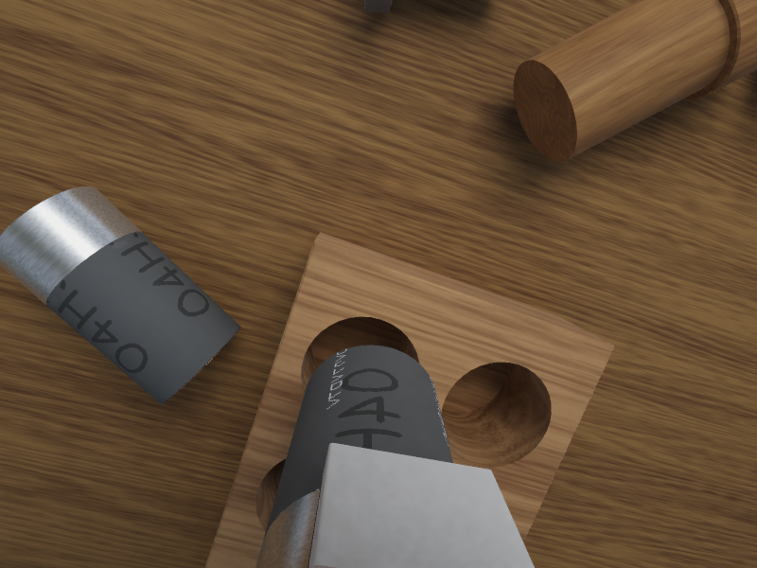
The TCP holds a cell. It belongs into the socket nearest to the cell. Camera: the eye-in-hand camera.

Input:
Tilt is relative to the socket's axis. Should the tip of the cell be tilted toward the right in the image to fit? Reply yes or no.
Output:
no
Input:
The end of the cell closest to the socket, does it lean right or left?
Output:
It leans right.
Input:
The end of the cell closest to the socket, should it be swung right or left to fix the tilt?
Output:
It should be swung left.
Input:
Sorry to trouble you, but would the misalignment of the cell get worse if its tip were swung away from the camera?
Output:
No
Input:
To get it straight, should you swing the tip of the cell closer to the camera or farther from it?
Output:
farther
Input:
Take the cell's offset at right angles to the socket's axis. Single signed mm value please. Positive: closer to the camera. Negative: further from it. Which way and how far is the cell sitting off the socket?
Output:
-1.3
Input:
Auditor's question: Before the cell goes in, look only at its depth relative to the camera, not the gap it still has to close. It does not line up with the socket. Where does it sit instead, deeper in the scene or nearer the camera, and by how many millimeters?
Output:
Deeper in the scene, 1.3 mm
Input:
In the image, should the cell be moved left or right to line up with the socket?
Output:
Left
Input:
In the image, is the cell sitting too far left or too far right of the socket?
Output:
Right
